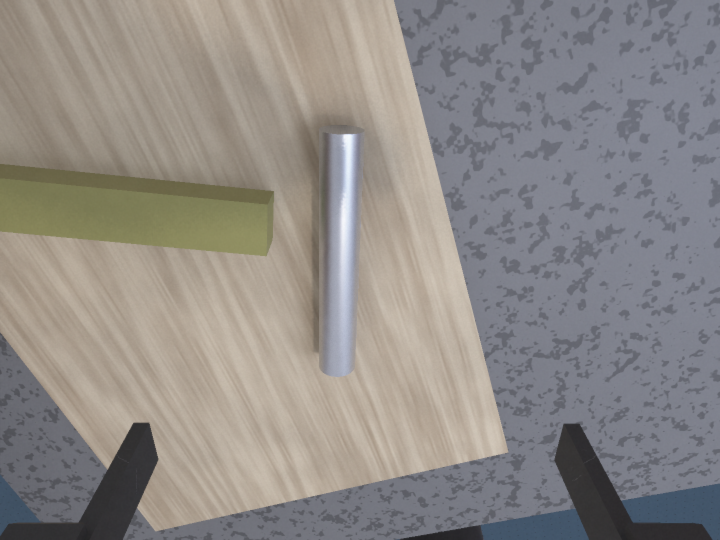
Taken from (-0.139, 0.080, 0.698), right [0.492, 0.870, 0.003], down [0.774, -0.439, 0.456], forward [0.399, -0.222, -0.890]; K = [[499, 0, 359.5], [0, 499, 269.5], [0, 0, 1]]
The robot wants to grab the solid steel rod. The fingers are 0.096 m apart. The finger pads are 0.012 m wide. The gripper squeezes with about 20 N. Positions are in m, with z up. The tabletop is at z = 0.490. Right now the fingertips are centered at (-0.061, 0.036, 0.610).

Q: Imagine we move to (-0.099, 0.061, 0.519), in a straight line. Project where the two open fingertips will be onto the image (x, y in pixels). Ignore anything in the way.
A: (233, 151) and (500, 152)

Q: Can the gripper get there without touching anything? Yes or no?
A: Yes
